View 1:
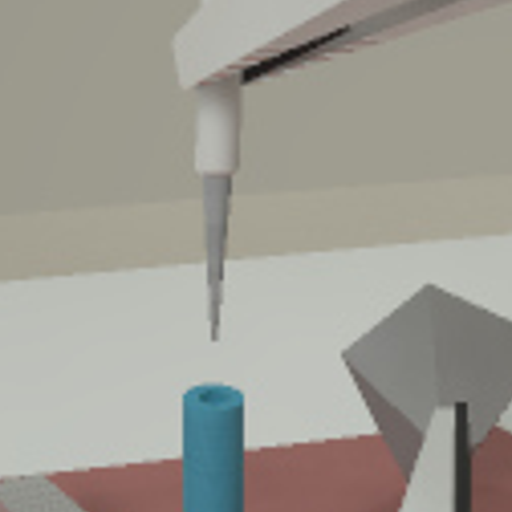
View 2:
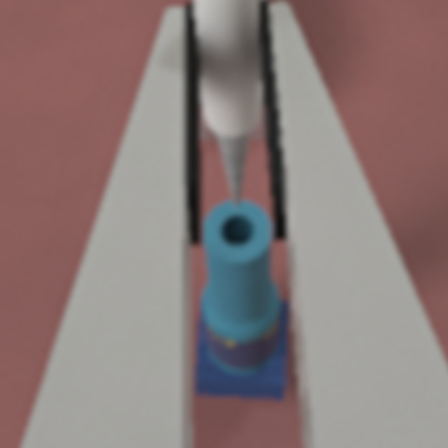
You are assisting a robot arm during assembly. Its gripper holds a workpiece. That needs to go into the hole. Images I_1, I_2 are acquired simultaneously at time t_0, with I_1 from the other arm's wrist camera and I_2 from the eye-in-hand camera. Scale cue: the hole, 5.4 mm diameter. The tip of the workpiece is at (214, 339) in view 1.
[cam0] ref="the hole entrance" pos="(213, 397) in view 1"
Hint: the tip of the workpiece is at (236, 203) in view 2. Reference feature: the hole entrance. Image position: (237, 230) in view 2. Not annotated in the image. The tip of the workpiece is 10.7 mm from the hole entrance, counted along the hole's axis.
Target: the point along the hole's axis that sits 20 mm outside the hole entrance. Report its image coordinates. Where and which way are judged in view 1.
(215, 289)
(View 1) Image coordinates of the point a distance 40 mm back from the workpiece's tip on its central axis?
(219, 112)
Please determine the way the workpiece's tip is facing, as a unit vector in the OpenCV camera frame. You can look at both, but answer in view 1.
[-0.08, 0.94, 0.34]
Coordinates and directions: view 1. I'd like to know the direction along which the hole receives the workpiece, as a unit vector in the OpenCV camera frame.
[-0.08, 0.94, 0.34]
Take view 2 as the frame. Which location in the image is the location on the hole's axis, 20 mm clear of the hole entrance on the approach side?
(235, 179)
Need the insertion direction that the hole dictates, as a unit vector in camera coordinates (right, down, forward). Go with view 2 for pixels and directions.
[0.03, 0.59, 0.81]
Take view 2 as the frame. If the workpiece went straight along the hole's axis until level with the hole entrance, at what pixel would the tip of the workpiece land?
(238, 229)
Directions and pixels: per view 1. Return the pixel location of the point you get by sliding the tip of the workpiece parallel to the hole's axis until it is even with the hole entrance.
(213, 396)
